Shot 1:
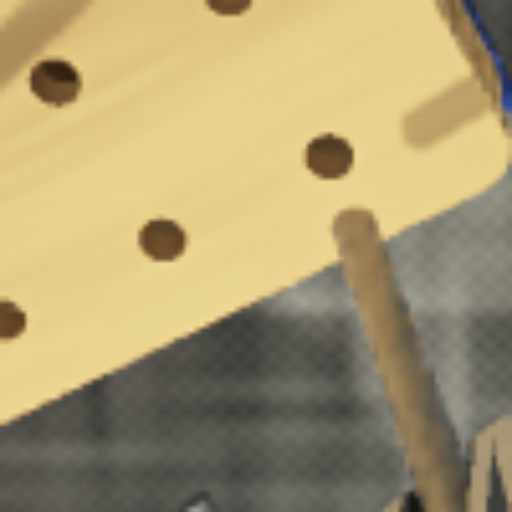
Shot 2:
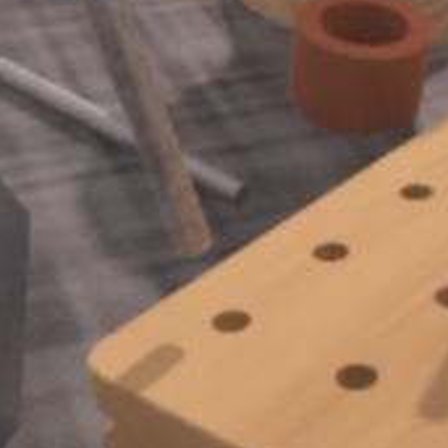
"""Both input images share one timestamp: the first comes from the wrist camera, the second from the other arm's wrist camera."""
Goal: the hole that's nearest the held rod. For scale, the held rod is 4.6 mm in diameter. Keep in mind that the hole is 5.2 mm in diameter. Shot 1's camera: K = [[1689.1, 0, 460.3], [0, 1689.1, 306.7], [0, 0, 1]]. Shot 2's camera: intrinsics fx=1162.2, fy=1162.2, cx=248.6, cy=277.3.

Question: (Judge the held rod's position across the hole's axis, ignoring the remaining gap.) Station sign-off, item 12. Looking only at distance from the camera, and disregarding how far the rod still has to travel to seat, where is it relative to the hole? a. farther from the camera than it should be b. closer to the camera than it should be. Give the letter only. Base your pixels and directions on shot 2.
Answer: a

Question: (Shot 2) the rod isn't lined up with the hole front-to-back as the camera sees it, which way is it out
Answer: back, away from the camera

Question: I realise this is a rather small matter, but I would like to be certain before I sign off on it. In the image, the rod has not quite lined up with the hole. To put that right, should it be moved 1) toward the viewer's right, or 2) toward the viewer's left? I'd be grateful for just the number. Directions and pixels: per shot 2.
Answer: 1

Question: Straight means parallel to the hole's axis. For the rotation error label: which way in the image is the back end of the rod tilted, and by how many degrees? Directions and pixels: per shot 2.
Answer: Left, 10.4°
